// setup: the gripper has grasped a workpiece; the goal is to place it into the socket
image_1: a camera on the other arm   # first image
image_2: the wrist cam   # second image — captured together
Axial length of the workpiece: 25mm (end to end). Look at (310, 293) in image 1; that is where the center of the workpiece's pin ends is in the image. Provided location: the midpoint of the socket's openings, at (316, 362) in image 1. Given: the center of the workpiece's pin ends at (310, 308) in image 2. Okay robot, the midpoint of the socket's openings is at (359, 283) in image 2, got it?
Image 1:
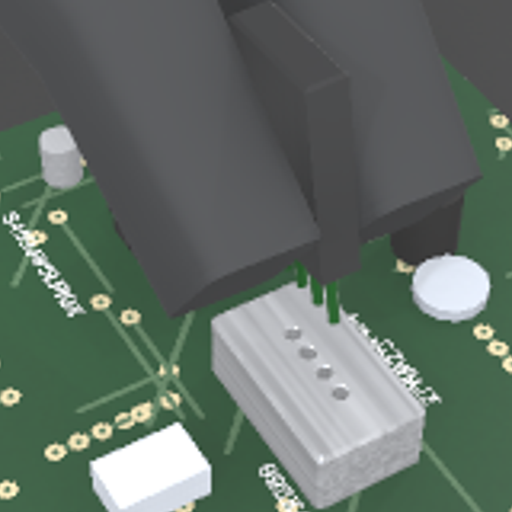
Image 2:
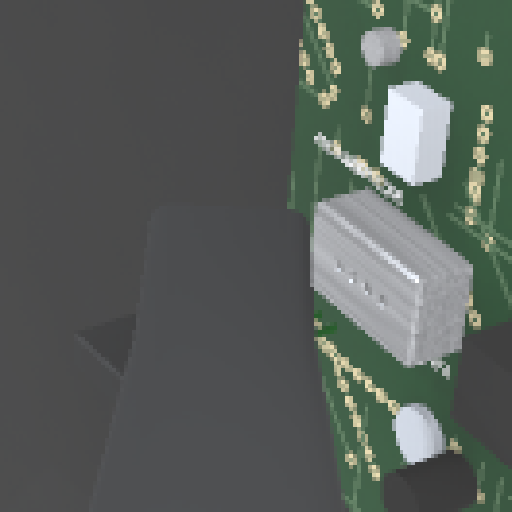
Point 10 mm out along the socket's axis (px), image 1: (319, 282)
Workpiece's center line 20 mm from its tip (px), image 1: (292, 97)
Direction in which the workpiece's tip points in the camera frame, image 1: [0.09, 0.67, 0.73]
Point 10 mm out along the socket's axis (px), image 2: (279, 307)
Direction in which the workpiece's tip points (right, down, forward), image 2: [0.78, -0.23, 0.58]
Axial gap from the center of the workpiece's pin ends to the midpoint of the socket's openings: 7.3 mm
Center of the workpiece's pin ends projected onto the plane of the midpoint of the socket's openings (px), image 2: (368, 291)
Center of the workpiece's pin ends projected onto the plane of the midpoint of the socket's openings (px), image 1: (307, 350)
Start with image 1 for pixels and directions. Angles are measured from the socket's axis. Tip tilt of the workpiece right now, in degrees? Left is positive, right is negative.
-5°
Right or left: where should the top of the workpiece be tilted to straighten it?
right
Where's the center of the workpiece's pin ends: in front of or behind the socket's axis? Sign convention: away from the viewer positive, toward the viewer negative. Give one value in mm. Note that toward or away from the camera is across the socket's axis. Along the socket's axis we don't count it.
1.3
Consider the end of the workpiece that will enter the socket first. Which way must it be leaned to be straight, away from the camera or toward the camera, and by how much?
Away from the camera, 3°
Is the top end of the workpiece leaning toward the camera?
No
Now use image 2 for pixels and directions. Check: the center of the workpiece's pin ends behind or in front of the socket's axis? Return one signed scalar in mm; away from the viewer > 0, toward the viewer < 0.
-1.1
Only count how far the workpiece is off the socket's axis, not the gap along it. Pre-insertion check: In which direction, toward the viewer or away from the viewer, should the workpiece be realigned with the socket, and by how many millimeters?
Away from the viewer, 1.1 mm
